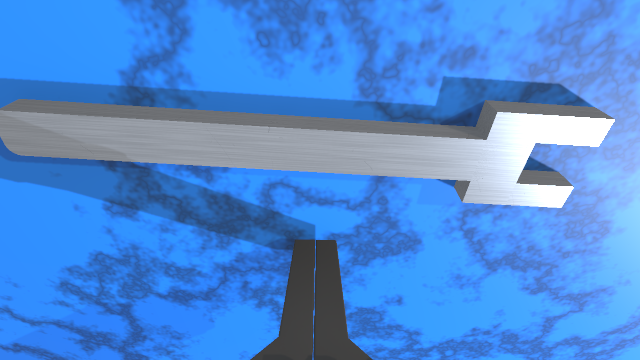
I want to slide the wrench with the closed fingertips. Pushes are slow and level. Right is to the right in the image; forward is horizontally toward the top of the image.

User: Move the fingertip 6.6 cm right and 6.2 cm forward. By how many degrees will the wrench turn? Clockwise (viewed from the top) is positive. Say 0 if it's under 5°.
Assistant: -23

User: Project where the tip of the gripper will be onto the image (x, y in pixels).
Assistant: (569, 84)

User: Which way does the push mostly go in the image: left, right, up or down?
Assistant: right

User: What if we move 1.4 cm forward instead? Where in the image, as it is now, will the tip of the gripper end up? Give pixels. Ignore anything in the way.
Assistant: (315, 223)
